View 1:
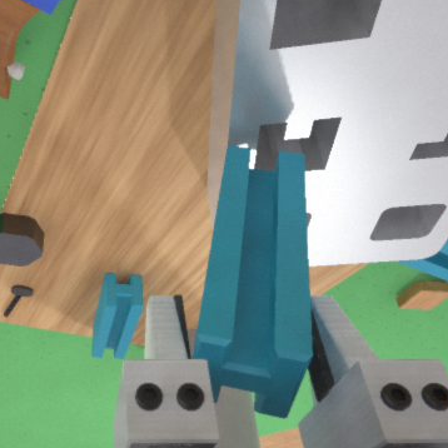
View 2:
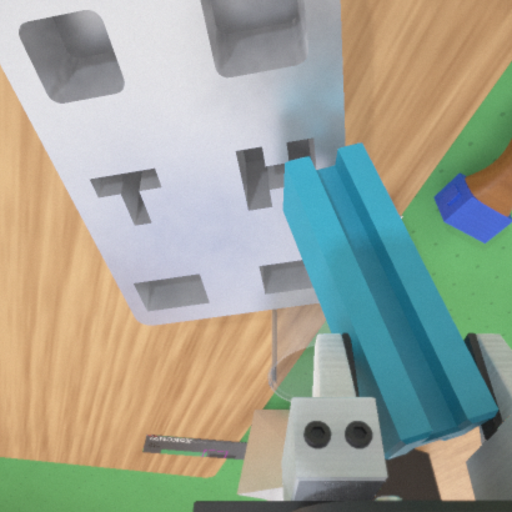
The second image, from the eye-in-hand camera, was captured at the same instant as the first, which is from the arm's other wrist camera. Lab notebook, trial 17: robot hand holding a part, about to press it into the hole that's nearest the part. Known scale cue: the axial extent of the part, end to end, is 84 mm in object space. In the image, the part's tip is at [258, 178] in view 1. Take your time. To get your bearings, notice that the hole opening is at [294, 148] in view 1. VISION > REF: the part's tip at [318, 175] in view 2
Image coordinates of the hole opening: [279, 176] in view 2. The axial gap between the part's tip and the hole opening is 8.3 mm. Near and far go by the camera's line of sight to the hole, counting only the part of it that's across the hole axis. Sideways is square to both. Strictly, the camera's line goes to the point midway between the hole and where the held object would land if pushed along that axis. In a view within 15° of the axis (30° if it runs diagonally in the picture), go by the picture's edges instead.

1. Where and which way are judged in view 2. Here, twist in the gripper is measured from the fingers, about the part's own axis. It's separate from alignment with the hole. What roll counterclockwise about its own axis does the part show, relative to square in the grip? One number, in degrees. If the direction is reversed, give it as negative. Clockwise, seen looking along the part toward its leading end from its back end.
2

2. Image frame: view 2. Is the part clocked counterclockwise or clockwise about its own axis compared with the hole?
clockwise

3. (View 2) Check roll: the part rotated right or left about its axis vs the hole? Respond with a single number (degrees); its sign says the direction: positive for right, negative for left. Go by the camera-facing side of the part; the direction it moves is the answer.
5

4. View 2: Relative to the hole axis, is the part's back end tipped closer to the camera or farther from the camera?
farther

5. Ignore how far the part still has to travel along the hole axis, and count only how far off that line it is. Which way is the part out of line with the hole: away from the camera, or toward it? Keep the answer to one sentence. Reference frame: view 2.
It is out of line toward the camera.
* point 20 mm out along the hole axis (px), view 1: [306, 195]
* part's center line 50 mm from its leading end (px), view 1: [250, 279]
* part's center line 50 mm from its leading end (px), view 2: [382, 317]
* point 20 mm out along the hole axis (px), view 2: [284, 216]
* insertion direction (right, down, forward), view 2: [-0.03, -0.75, 0.66]
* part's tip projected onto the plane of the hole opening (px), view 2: [315, 160]
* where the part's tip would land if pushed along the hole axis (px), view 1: [254, 160]

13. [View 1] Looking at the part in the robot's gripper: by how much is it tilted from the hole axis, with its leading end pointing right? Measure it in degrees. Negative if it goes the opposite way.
7

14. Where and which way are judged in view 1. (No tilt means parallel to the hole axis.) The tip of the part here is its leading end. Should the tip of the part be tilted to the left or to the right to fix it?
The tip should be tilted to the left.

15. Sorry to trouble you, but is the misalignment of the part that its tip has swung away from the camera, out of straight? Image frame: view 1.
Yes

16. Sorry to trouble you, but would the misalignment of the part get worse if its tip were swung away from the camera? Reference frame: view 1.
Yes
